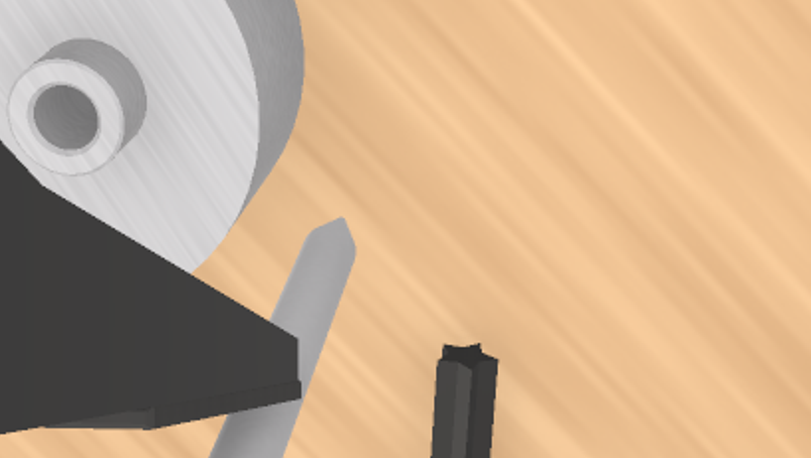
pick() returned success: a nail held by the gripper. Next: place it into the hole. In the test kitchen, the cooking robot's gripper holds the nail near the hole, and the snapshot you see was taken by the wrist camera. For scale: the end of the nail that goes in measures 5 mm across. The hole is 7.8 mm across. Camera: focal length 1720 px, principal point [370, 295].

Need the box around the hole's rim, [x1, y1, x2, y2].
[31, 87, 96, 151]
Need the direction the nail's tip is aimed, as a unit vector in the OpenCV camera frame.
[0.13, -0.41, 0.90]
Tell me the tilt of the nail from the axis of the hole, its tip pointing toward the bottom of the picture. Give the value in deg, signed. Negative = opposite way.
0
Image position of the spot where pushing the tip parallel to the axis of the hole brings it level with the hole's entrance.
[390, 131]
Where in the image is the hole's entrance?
[64, 119]
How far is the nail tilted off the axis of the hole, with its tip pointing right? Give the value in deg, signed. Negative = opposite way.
-3
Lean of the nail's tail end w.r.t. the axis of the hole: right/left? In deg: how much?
3° right
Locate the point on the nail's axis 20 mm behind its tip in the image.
[307, 305]
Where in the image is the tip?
[341, 220]
